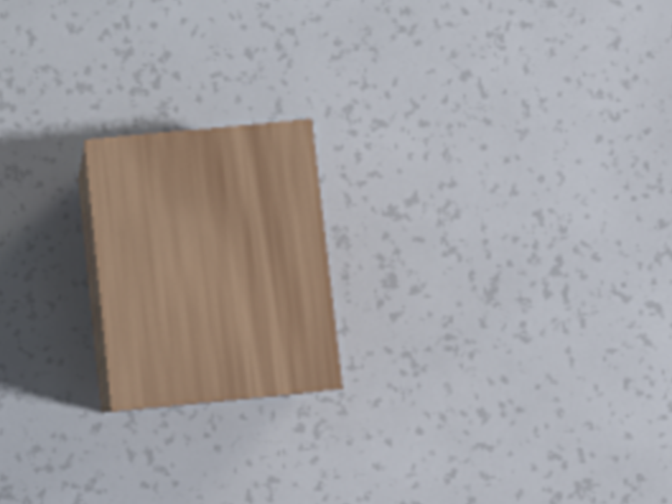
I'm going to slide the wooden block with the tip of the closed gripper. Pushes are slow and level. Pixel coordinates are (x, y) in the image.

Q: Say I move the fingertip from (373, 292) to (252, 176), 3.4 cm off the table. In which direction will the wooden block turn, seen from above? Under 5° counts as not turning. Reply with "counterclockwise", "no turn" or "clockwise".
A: counterclockwise
